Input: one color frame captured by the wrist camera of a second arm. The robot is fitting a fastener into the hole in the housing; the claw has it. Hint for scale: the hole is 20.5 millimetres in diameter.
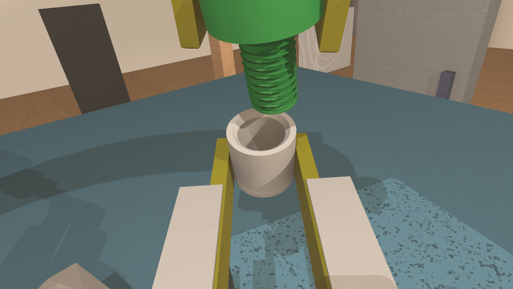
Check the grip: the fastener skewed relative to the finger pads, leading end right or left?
right
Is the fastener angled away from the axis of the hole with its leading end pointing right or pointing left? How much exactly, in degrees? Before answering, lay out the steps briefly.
Leading end at (274,100)
30 mm back along its center line: (265,28)
If it were straight, that would be at (272,28)
The difference has a component of 7.6 px left
At about 2.99 px/mm, that's 7.6 / 2.99 = 2.5 mm
Its back end leans asin(2.5 / 30) = 5° that way, so its leading end points right
Answer: 5° right
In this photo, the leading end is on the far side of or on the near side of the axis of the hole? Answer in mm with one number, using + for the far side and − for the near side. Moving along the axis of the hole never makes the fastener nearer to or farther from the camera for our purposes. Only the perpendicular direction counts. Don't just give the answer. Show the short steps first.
Leading end at (274,100), hole at (261,129)
Gap along the axis ≈ 9.0 mm
Pushed straight in, it lands at (274,116)
Its miss has a component of 12.2 px to the far side
Scale that way ≈ 1.58 px/mm
Offset = 12.2 / 1.58 = 7.7 mm
Answer: 7.7
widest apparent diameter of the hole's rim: 49 px
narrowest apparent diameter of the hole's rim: 34 px
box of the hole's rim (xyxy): [236, 113, 285, 147]
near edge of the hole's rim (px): (261,147)
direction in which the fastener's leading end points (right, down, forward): [0.14, 0.68, 0.72]
